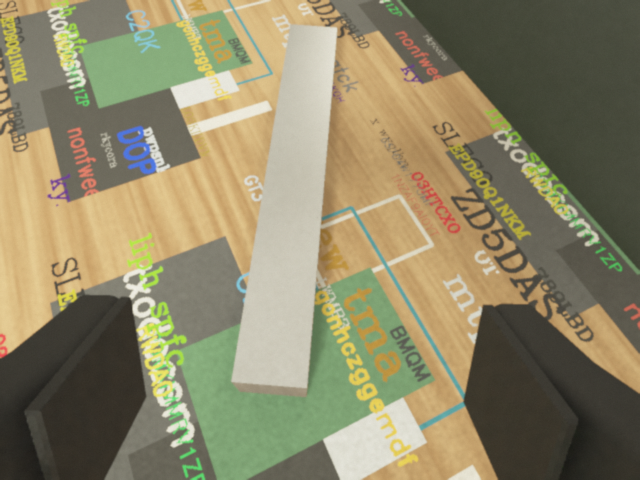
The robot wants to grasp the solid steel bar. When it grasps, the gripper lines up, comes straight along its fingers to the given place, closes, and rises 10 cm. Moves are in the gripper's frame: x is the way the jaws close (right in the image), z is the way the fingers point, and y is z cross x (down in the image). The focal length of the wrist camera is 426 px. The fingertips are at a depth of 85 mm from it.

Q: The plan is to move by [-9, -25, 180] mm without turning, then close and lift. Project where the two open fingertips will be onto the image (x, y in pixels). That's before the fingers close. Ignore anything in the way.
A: [238, 117] and [354, 121]

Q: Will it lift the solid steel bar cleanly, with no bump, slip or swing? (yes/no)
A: no
